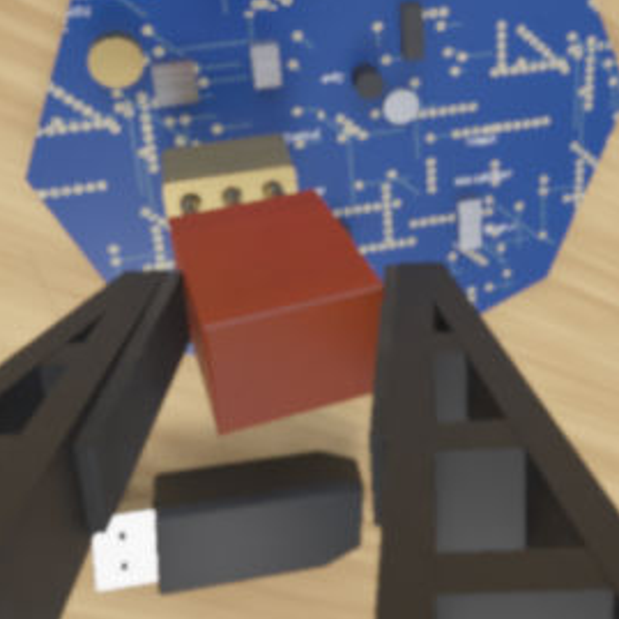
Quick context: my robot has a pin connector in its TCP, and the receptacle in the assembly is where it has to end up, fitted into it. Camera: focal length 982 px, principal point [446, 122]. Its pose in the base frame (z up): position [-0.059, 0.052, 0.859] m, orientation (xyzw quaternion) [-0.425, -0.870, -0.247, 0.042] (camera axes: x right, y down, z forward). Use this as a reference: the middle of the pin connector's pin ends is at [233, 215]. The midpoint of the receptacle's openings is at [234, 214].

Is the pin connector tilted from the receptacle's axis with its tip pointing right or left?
left
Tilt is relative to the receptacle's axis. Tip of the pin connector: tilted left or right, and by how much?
Left by 6°
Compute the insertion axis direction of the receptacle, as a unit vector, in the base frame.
[0.00, 0.00, -1.00]
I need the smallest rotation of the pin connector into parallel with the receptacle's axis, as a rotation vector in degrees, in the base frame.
[0, 8, 0]
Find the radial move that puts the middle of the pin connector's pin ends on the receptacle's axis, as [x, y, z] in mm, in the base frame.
[2.3, 2.5, 0.0]
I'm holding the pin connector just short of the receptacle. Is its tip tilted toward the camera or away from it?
Away from the camera.
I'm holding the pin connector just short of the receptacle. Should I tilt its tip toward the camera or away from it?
Toward the camera.
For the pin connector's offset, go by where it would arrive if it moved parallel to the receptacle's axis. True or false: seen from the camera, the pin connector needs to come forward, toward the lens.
False
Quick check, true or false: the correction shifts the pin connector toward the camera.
False
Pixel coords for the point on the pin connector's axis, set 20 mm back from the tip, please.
[268, 289]
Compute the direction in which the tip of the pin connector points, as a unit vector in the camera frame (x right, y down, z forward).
[-0.37, -0.29, 0.88]
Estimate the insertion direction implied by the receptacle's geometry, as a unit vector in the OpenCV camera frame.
[-0.28, -0.40, 0.87]
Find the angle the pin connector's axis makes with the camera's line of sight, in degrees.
25
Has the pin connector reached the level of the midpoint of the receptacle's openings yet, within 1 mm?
no
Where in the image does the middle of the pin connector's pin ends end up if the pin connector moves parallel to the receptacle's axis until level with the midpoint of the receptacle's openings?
[228, 190]
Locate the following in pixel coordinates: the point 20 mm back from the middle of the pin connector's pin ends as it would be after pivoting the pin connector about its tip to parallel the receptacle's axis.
[251, 309]
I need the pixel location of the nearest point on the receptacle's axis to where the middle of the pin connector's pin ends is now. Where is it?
[239, 239]
